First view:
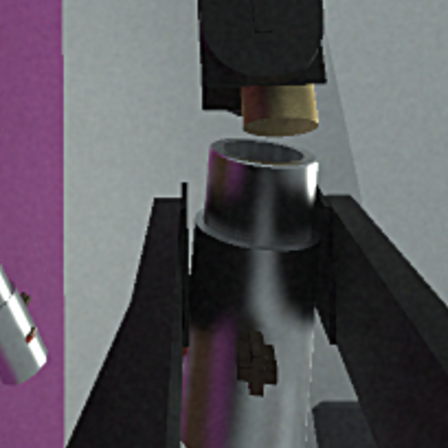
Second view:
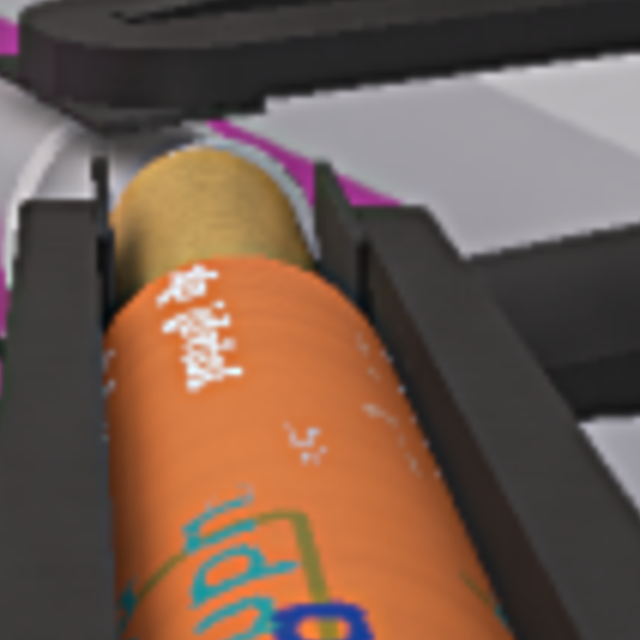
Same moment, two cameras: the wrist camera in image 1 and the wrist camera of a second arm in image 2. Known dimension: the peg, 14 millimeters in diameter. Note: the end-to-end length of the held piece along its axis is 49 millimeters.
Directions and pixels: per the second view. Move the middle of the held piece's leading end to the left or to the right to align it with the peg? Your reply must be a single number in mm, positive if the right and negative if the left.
0
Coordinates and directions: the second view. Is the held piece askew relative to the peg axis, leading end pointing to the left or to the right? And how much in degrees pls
Right, 27 deg
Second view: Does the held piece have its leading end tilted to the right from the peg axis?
Yes
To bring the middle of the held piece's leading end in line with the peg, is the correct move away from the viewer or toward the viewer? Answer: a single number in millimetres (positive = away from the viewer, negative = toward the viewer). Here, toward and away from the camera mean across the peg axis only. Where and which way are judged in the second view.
-4
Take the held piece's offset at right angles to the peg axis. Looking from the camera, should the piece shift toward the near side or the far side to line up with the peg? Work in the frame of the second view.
Near side
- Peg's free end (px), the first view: (280, 127)
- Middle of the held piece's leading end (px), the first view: (262, 150)
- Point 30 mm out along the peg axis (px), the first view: (297, 311)
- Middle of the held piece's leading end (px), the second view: (217, 278)
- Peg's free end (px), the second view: (205, 248)
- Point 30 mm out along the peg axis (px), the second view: (177, 127)
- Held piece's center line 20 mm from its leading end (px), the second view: (92, 224)
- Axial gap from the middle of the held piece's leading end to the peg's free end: 4 mm
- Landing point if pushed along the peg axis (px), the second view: (222, 302)
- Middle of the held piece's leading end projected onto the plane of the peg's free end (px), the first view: (261, 126)
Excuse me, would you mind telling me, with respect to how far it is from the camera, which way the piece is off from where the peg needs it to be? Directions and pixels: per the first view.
Too near the camera
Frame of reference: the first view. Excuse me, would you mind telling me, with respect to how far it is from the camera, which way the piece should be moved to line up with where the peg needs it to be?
Farther from the camera
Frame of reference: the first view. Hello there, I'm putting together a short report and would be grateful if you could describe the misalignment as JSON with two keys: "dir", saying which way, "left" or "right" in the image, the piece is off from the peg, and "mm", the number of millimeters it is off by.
{"dir": "left", "mm": 4}
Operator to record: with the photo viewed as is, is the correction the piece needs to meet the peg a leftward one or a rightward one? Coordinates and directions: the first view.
Rightward
